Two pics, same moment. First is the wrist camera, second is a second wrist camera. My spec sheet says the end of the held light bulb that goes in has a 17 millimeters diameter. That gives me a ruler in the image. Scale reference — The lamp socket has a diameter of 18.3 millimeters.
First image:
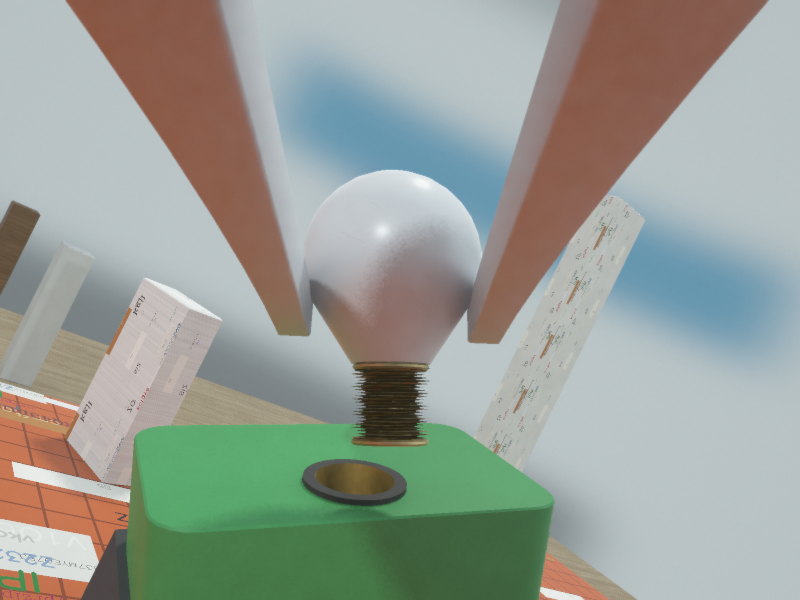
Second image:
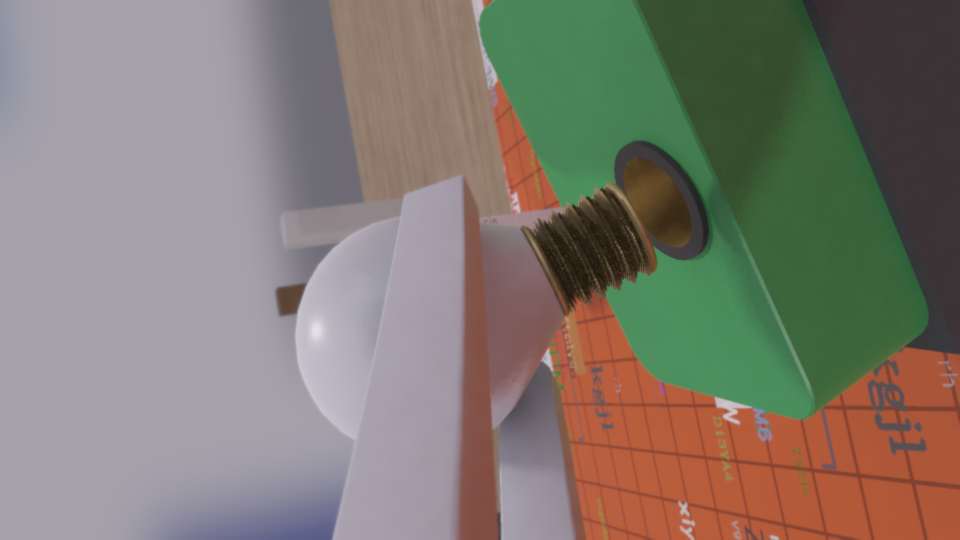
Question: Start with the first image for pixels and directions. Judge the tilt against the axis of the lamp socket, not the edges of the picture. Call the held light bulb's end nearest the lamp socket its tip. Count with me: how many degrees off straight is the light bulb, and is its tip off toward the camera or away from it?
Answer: 16 degrees, toward the camera.

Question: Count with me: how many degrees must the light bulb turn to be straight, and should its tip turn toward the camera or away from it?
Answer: 16 degrees, away from the camera.

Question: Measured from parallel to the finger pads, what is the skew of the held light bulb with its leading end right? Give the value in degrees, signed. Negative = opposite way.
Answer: +2

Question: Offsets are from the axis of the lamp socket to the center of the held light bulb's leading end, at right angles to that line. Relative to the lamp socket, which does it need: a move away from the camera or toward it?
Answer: away

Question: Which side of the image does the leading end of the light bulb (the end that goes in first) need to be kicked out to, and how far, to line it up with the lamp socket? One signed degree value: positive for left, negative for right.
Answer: 6°

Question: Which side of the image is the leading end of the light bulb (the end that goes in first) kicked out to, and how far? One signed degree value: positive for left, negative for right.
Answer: -6°
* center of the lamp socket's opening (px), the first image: (355, 478)
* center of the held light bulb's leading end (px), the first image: (389, 444)
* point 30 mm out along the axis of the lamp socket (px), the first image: (370, 350)
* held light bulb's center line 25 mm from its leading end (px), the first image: (391, 326)
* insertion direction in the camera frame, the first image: [-0.12, 0.98, 0.14]
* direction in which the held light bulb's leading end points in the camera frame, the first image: [-0.01, 0.99, -0.14]
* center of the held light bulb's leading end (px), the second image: (634, 225)
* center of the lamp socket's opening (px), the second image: (656, 203)
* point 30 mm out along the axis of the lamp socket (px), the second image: (522, 285)
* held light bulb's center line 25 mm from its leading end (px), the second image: (496, 294)
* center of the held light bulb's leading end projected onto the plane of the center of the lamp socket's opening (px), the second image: (692, 189)
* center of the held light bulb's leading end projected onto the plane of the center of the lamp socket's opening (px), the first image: (382, 501)
